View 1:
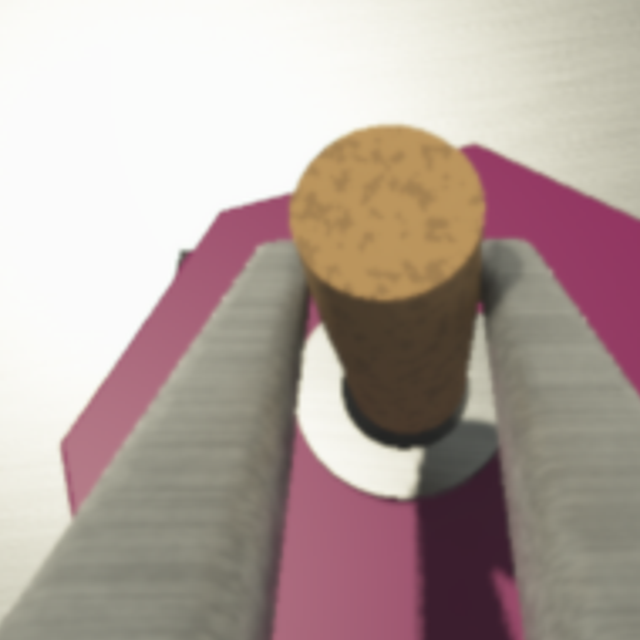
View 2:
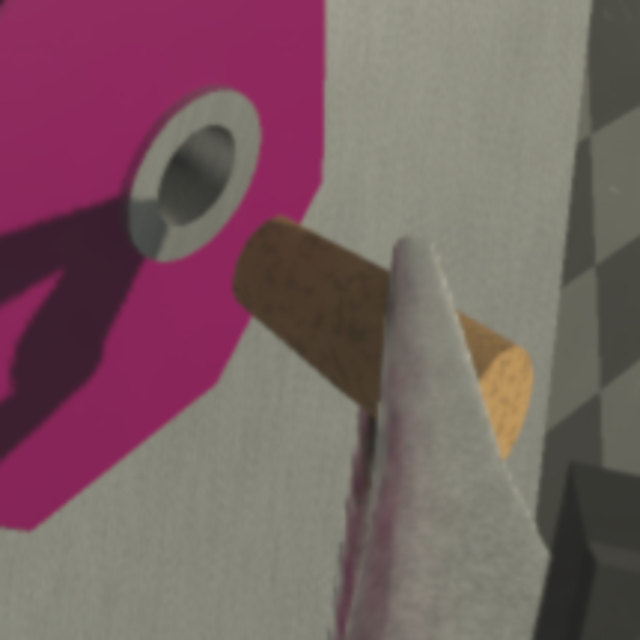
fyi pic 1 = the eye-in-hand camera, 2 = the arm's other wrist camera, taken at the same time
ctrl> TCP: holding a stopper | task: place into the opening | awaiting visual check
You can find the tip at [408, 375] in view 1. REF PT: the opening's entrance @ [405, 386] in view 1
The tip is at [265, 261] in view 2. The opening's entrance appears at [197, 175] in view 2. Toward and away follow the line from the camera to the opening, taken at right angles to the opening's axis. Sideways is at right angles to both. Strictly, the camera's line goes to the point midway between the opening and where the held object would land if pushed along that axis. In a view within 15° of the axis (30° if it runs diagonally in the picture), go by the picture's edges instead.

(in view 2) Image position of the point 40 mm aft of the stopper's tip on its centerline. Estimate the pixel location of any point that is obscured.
[487, 411]
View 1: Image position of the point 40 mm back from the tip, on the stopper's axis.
[387, 213]
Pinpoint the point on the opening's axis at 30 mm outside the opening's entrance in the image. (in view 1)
[403, 291]
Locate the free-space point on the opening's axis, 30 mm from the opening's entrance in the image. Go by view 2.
[331, 269]
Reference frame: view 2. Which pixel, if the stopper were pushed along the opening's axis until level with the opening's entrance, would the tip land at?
[164, 187]
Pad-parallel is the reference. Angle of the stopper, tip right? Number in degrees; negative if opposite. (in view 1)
+3
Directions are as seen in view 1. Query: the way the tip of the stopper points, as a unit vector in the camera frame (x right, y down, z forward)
[0.04, 0.52, 0.85]
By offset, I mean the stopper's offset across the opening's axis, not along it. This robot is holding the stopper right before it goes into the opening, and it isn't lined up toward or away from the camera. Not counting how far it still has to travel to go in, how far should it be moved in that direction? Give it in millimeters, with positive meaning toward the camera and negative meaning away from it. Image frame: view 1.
-6.8 mm
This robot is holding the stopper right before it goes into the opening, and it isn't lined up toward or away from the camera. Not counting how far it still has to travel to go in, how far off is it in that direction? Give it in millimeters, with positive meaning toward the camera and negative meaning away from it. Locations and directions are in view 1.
+6.8 mm
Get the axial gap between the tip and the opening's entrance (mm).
23.1 mm
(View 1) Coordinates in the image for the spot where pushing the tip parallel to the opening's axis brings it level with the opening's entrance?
[409, 439]
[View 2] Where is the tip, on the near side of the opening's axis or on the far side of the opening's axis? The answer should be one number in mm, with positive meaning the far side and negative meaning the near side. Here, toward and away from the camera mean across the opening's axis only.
-5.3
